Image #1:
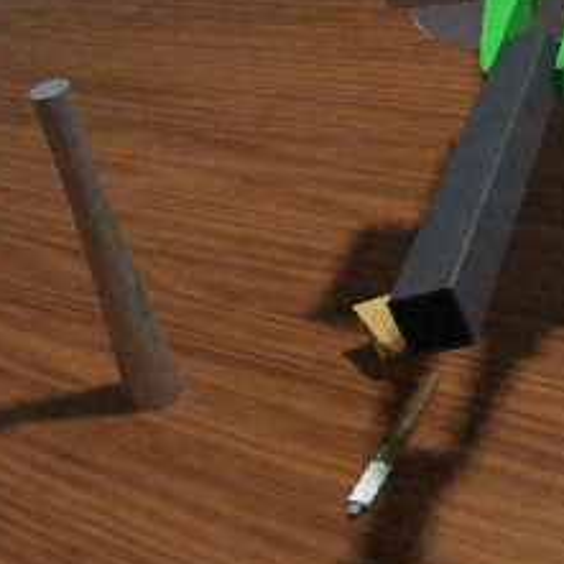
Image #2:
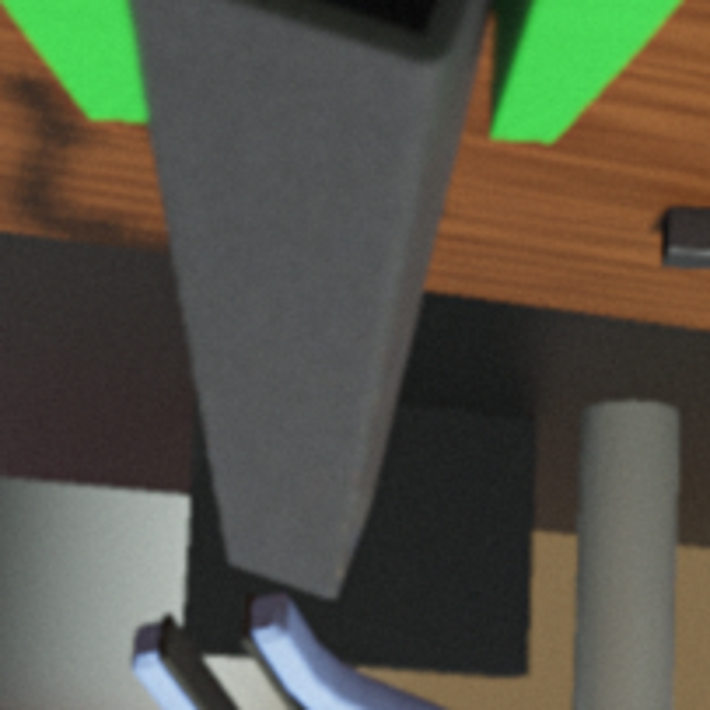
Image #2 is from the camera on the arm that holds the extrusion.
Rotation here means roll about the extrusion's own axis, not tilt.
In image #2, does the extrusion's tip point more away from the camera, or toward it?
Away
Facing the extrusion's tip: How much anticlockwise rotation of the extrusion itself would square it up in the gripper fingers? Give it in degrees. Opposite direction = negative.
-17
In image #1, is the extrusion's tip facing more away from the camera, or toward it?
Toward
